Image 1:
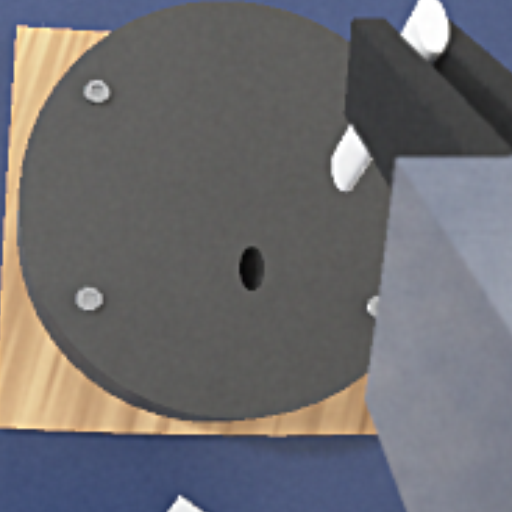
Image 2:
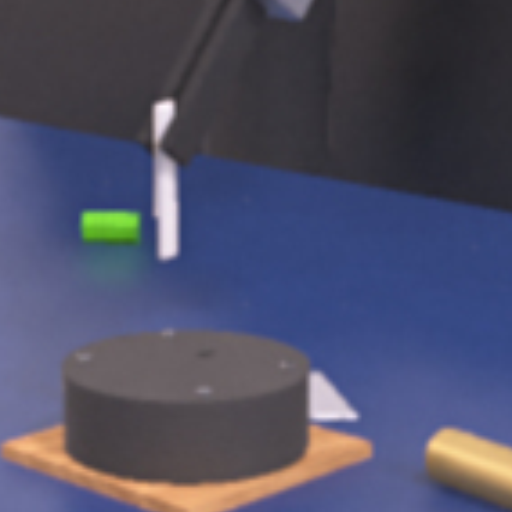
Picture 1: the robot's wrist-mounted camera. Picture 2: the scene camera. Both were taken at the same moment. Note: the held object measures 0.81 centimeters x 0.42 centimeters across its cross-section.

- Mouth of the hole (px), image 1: [252, 268]
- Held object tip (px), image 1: [343, 169]
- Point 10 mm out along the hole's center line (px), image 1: [263, 260]
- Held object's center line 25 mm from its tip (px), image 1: [379, 111]
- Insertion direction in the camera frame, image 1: [-0.08, 0.35, 0.93]
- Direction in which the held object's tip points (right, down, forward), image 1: [-0.01, 0.45, 0.89]
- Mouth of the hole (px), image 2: [206, 354]
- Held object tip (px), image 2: [167, 254]
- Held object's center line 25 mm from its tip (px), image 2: [166, 186]
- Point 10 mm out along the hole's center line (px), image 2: [206, 327]
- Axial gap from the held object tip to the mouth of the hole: 37.1 mm
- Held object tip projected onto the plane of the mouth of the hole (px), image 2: [168, 356]
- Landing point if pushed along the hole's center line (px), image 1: [290, 214]

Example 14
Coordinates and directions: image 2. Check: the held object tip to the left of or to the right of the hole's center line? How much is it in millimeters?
Left, 13.5 mm

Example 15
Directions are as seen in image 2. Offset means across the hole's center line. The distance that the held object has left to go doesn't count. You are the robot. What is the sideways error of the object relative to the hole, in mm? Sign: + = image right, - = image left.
-13.5 mm

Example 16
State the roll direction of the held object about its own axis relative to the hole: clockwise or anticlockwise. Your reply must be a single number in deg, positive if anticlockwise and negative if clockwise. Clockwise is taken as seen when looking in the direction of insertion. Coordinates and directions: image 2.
+1

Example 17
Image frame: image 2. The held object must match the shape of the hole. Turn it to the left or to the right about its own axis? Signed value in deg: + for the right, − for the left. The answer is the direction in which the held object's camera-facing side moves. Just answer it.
-1

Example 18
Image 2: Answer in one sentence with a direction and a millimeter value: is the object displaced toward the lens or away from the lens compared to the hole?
It is displaced 2.6 mm toward the lens.

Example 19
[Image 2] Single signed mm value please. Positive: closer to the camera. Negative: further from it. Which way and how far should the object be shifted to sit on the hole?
-2.6

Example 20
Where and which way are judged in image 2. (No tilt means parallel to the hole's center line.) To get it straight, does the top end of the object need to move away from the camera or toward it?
Away
